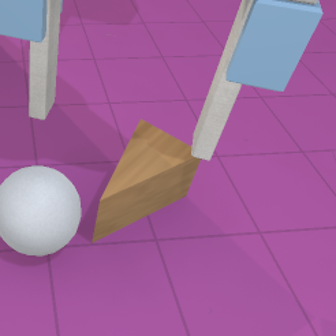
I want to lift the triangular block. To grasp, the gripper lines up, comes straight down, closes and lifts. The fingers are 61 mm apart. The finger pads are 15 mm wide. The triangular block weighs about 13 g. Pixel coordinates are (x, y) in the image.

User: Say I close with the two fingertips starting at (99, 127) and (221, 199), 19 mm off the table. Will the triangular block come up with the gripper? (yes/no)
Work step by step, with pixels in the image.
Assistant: Way in: clear.
The fingers overlap it by 8 mm from their tips.
Width at the pads: 28 mm
Once gripped, the pads press on it about 15° from head-on.
Weight: about 13 g
Center of mass: (143, 177), 7 mm horizontally from the middle of where it's gripped
The pads can hold that.
Answer: yes
